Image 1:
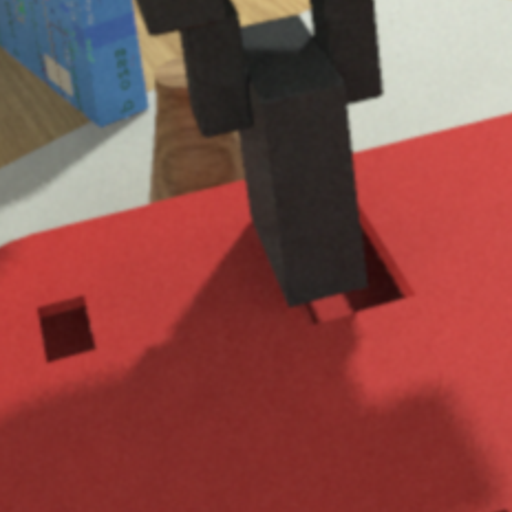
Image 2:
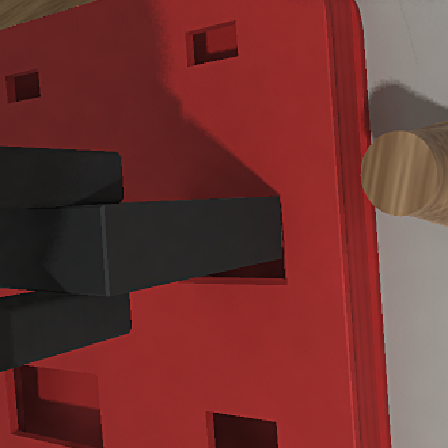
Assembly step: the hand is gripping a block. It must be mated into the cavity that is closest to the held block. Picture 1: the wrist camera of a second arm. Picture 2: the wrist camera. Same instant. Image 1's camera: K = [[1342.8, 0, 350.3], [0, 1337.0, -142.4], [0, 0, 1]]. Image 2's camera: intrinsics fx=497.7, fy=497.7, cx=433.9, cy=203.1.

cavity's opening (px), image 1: (332, 255)
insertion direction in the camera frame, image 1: [0.09, 0.95, 0.31]
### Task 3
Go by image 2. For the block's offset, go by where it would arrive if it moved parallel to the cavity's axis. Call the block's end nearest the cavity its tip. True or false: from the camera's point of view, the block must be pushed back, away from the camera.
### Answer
True
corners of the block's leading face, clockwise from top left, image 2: (187, 200), (279, 197), (282, 256), (190, 254)
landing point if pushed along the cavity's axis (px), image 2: (233, 227)
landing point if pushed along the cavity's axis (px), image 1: (306, 253)
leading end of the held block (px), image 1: (306, 251)
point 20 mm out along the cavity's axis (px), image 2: (161, 255)
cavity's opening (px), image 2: (226, 244)
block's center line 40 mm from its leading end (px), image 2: (76, 246)
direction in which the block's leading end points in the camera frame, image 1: [0.09, 0.94, 0.32]
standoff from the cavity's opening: 0 mm
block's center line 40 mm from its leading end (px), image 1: (284, 79)
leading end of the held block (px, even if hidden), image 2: (232, 227)
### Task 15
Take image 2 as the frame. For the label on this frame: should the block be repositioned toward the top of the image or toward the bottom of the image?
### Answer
Bottom
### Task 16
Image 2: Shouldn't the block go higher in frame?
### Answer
No
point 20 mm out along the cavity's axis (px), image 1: (322, 170)
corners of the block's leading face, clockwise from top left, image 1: (252, 218), (320, 201), (364, 287), (290, 307)
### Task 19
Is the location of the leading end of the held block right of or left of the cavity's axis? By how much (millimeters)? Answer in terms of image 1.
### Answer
left, 5 mm
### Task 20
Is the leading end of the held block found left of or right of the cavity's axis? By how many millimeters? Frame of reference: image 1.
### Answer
left, 5 mm
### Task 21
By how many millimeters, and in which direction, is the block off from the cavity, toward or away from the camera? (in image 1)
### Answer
2 mm away from the camera
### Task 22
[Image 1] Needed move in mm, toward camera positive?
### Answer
2 mm
